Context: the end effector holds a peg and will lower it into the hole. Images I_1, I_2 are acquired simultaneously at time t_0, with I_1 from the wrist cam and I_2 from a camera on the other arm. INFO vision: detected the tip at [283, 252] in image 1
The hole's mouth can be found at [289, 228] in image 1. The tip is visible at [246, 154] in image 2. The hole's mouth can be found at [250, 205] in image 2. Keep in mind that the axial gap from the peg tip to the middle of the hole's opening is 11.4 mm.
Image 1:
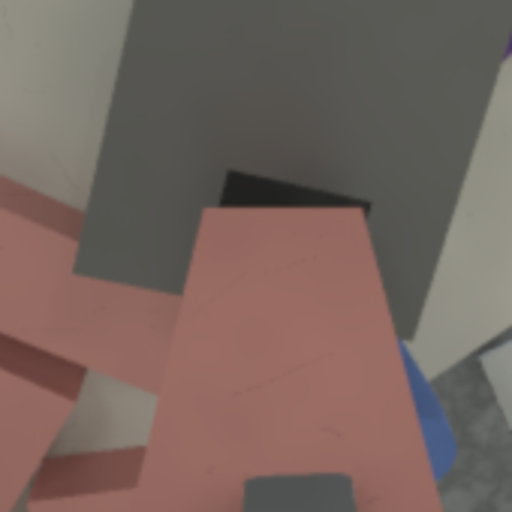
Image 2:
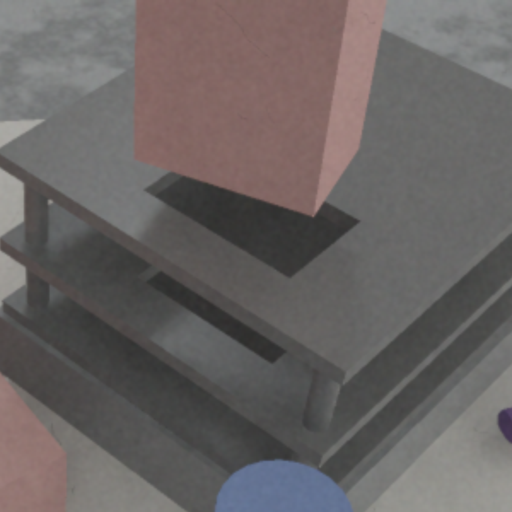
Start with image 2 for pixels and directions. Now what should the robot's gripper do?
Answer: Tilt the peg's back end 2° right, pivoting on its tip. Twist it 14° clockwise, as seen from its back end. Shift the peg 2.3 mm right. Then push it straight in.

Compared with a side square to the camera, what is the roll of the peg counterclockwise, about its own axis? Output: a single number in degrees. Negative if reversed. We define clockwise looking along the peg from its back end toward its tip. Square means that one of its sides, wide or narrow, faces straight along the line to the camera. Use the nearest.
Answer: -21
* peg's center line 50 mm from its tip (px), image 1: [284, 376]
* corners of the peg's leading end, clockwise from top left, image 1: [204, 207], [361, 207], [358, 295], [205, 297]
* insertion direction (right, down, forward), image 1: [-0.12, -0.24, 0.96]
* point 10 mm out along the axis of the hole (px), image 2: [258, 160]
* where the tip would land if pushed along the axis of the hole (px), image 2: [238, 205]
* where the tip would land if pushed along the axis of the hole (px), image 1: [280, 233]

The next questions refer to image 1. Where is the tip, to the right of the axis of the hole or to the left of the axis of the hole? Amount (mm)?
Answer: left, 2.1 mm

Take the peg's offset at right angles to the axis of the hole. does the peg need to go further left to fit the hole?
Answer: no
